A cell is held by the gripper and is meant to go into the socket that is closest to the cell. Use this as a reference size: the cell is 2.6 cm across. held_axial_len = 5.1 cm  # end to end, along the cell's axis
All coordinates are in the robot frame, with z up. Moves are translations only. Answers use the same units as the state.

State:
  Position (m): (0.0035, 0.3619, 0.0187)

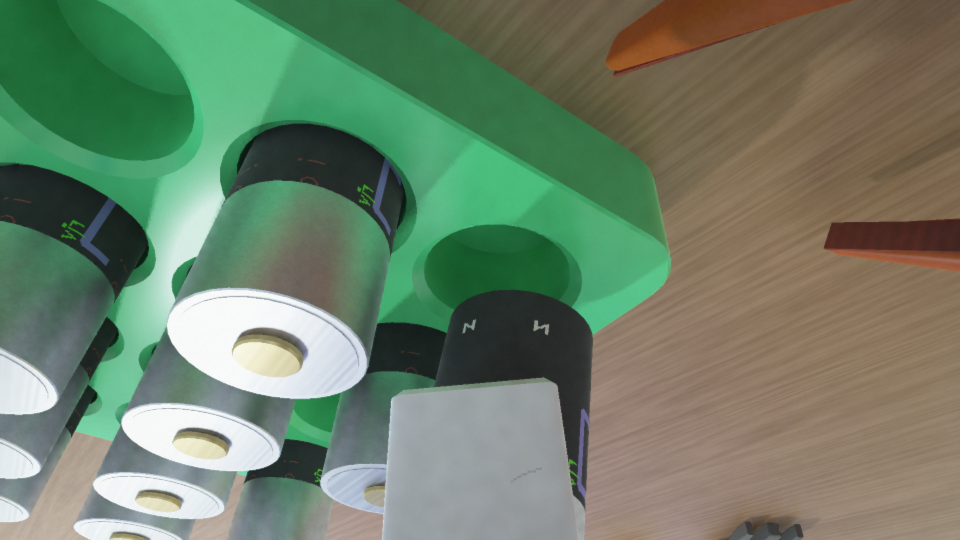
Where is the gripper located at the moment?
(0.0035, 0.3619, 0.0187)

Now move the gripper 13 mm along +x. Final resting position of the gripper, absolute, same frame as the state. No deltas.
(0.0165, 0.3619, 0.0187)

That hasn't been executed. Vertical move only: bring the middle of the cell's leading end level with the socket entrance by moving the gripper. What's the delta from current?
(0.0000, 0.0000, -0.0090)
